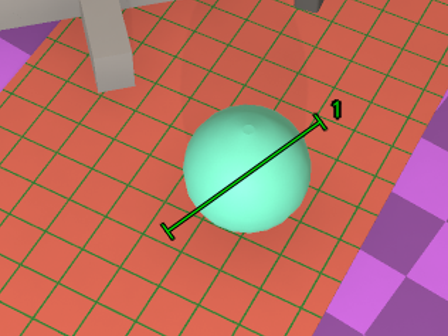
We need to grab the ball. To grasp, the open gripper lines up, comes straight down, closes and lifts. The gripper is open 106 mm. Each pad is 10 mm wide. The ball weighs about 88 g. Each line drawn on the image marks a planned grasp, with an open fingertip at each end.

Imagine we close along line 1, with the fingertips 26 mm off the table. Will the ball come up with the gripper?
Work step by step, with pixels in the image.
Open fingertips: (167, 231) and (320, 121)
Way in: clear.
The fingers overlap it by 39 mm from their tips.
Width at the pads: 65 mm
Once gripped, the pads press on it head-on.
Weight: about 88 g
Center of mass: (247, 168), 1 mm horizontally from the middle of where it's gripped
The pads can hold that.
Answer: Yes
